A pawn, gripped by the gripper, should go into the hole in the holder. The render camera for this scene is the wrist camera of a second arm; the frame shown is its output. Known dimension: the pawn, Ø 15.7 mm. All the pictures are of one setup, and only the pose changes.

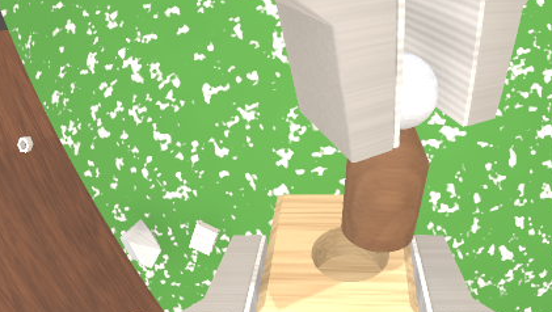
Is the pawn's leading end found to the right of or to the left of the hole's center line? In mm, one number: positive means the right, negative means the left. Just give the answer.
6
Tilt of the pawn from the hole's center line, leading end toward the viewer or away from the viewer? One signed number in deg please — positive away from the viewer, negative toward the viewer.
-6
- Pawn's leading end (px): [377, 230]
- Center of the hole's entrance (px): [350, 252]

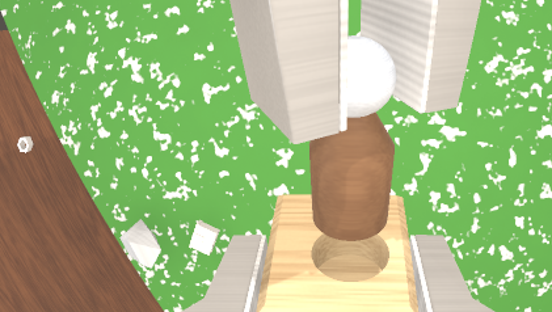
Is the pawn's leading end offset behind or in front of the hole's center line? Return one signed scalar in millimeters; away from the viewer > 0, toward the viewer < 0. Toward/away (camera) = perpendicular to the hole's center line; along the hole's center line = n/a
0
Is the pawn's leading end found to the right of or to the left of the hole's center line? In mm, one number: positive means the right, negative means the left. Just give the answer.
0
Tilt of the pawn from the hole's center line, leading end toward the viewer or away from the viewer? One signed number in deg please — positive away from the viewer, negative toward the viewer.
0
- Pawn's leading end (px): [350, 216]
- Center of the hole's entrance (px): [350, 252]

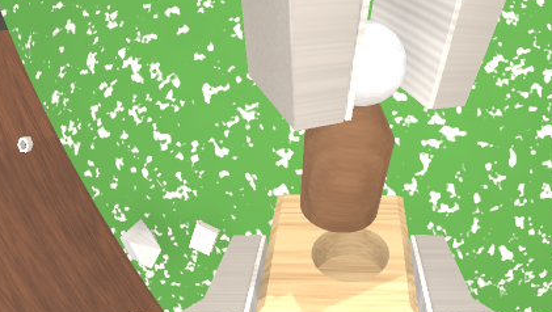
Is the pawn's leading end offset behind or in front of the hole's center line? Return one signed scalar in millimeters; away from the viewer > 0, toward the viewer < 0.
-1
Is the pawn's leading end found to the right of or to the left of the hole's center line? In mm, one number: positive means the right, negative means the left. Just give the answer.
-3
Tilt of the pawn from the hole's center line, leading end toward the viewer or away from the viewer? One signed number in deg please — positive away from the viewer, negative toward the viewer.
3
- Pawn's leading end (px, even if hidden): [338, 206]
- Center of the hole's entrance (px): [350, 252]

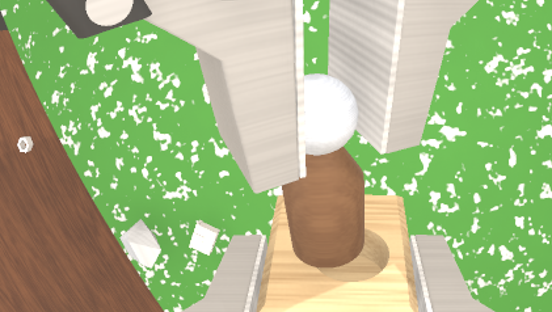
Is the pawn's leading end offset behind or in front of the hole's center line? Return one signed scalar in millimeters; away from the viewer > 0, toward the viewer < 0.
-1
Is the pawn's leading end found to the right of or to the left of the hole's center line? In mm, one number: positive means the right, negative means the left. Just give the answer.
-5
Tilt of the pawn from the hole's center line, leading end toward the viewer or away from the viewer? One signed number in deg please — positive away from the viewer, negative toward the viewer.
1
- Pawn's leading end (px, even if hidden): [328, 242]
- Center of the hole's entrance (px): [350, 252]

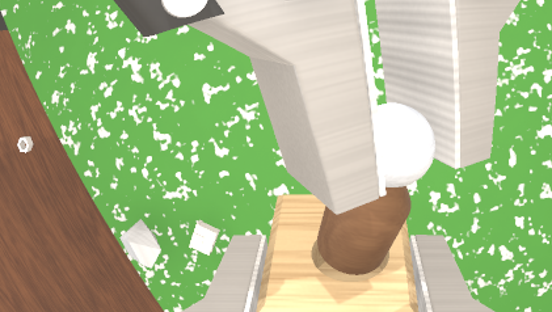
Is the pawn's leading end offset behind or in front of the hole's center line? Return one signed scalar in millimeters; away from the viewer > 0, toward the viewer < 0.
0
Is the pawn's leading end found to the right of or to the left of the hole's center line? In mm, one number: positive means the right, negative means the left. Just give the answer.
0
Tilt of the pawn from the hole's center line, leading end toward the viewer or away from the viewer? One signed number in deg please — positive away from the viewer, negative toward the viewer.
12
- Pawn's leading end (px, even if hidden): [351, 245]
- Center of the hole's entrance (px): [350, 252]

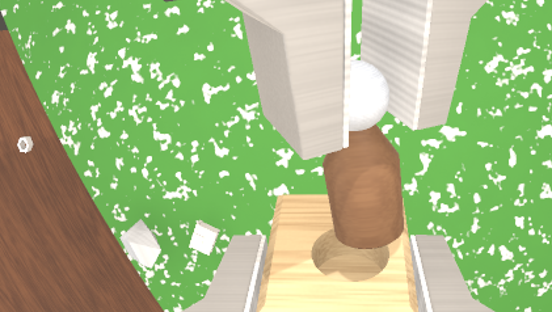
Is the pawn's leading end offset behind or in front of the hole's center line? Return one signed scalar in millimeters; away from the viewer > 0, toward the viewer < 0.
4
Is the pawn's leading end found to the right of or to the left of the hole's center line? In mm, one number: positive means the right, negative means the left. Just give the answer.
4
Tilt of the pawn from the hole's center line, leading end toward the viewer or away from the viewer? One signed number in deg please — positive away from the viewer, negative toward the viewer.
-8
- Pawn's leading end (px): [369, 229]
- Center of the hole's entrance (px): [350, 252]

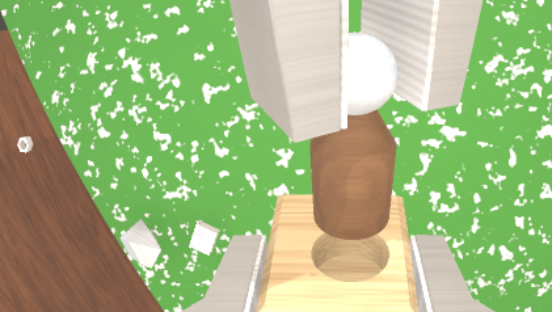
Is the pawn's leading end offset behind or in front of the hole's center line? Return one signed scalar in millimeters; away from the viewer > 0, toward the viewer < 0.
0
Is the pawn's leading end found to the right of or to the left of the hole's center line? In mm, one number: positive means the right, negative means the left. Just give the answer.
0
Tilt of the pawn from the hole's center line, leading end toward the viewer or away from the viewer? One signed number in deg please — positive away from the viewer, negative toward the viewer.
0
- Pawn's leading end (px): [351, 215]
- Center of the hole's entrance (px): [350, 252]
